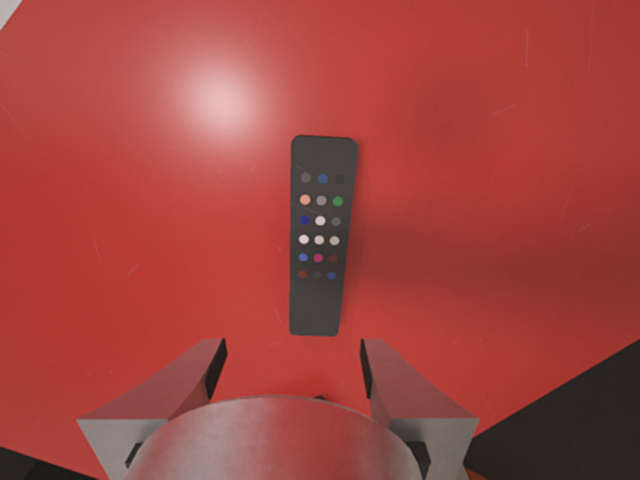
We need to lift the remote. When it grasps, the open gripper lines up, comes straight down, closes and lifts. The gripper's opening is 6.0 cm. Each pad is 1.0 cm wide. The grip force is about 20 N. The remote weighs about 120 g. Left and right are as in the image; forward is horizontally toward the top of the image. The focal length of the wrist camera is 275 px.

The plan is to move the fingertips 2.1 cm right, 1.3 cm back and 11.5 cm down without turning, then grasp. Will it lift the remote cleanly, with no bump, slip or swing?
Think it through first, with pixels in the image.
Open fingertips: (294, 253) and (364, 253)
Their height above the table: 0.7 cm
Way in: a finger hits the remote at (293, 264).
Answer: No
